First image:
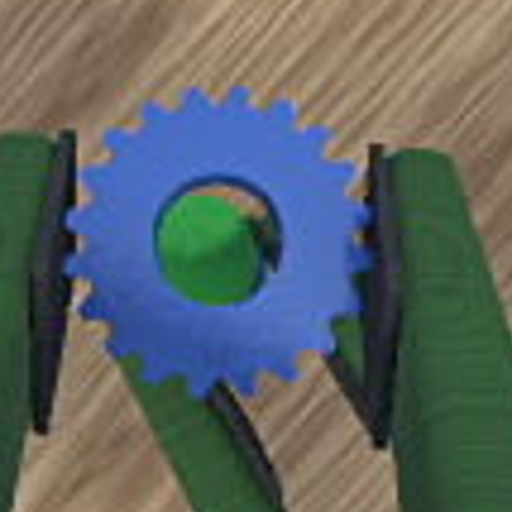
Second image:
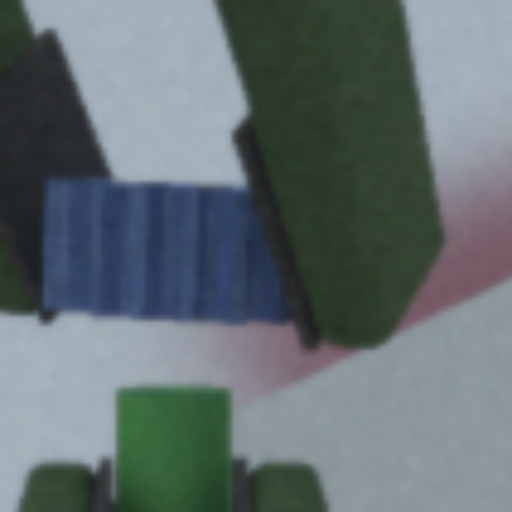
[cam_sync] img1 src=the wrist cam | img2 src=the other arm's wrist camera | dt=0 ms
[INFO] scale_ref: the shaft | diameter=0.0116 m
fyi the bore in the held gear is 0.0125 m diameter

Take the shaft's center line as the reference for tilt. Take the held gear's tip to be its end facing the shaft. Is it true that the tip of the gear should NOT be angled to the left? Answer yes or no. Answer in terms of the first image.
yes

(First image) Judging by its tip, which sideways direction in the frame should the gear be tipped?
Right

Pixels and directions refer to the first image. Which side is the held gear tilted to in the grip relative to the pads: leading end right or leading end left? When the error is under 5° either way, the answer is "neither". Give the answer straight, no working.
neither
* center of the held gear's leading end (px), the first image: (218, 246)
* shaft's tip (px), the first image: (200, 249)
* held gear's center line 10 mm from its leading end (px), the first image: (218, 241)
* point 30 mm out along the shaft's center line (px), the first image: (182, 231)
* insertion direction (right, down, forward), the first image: [0.04, 0.19, 0.98]
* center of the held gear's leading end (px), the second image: (191, 309)
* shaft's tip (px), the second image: (173, 391)
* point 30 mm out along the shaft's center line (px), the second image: (173, 91)
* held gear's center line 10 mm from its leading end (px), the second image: (195, 209)
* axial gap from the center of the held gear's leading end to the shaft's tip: 8.3 mm
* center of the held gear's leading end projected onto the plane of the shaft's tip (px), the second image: (191, 392)
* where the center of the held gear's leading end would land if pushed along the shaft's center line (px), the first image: (221, 250)

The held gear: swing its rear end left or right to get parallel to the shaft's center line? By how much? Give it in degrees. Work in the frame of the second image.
2° left

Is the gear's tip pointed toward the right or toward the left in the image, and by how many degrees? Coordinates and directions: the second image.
Toward the left, 2°
